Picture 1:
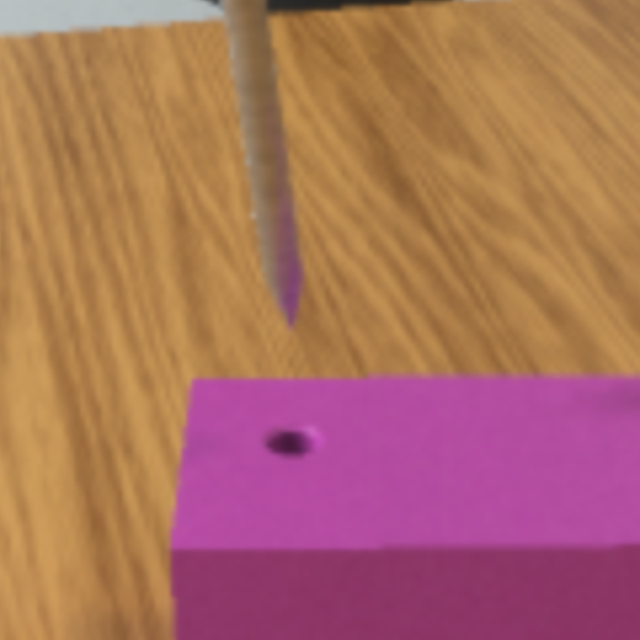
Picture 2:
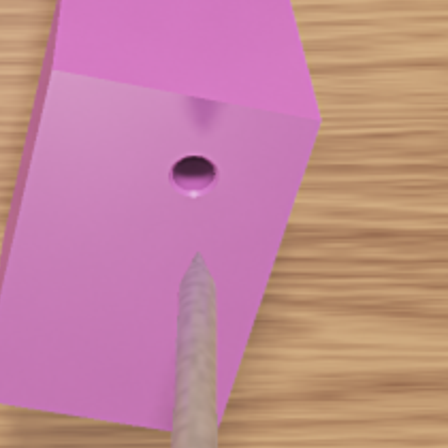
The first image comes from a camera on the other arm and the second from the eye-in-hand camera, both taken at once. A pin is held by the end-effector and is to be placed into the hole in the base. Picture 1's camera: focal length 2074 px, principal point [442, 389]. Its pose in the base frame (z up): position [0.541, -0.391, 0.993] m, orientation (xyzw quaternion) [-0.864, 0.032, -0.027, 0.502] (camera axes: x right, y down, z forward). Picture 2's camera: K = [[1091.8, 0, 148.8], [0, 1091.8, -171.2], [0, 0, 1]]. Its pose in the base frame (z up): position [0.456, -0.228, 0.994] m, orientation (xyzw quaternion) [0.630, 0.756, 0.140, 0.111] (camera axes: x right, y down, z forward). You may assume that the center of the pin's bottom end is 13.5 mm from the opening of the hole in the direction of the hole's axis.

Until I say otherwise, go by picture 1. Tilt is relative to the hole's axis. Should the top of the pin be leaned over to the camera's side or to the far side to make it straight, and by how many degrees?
To the far side, 5 degrees.
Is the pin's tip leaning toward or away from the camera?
It's leaning away from the camera.
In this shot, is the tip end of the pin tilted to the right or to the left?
It's tilted to the right.
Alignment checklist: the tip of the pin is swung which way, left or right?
right
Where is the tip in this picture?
[291, 326]
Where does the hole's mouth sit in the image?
[292, 440]
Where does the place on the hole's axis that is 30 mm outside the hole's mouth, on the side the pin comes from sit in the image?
[286, 175]
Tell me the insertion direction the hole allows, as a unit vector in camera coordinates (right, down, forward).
[-0.01, 0.87, 0.49]
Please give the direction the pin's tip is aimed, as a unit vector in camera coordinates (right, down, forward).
[0.08, 0.82, 0.57]
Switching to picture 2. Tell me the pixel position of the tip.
[198, 254]
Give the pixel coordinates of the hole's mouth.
[193, 176]
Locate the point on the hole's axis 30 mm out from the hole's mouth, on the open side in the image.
[207, 372]
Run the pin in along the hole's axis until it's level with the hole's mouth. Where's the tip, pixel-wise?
[192, 177]
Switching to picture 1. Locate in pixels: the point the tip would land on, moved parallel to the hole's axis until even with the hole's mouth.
[294, 440]
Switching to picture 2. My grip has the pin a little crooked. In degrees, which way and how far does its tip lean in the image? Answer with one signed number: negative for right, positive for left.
-3°
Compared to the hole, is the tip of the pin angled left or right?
Right.
